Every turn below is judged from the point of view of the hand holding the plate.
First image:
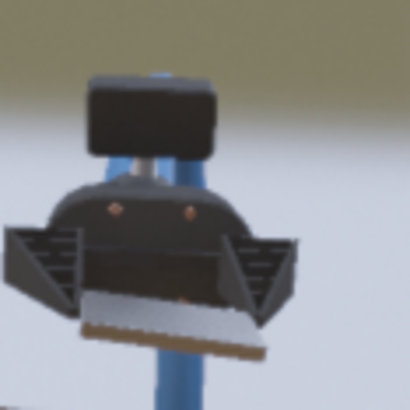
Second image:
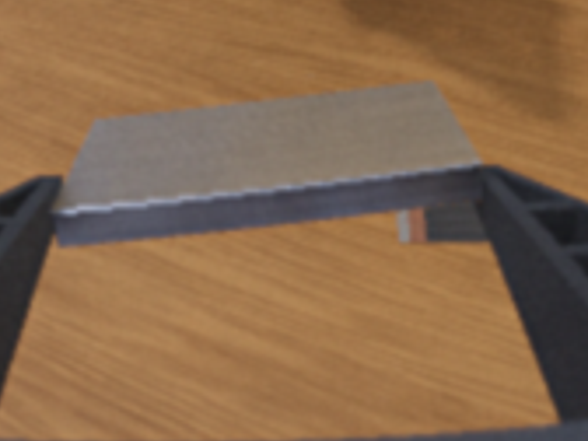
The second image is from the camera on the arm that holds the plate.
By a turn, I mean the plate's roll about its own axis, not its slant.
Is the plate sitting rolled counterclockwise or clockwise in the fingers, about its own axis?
counterclockwise
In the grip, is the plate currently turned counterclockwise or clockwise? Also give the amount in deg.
5.5° counterclockwise
